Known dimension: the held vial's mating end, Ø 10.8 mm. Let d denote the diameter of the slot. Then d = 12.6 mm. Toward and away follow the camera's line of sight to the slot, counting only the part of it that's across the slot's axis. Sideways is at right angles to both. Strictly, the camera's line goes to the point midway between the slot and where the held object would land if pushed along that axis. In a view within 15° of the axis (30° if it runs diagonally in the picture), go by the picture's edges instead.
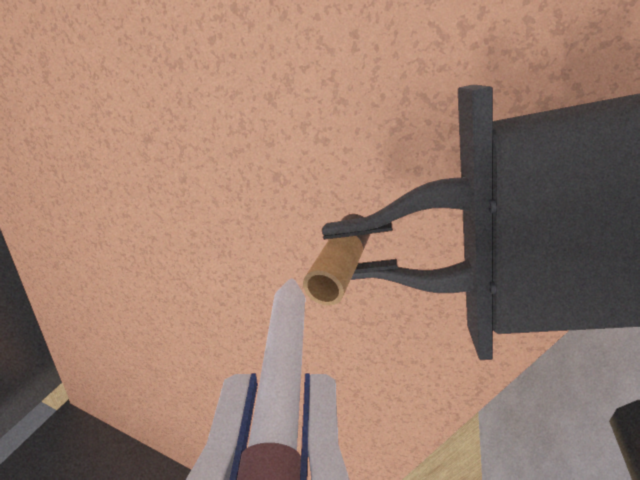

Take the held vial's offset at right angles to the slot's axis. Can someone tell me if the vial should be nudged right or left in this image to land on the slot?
It should be nudged right.
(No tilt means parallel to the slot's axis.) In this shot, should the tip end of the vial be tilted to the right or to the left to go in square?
It should be tilted to the right.
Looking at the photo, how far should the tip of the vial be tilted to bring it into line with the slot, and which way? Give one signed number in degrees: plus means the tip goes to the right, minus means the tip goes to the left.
17.6°
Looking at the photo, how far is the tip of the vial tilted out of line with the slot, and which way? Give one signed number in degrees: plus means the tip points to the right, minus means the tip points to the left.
-17.6°
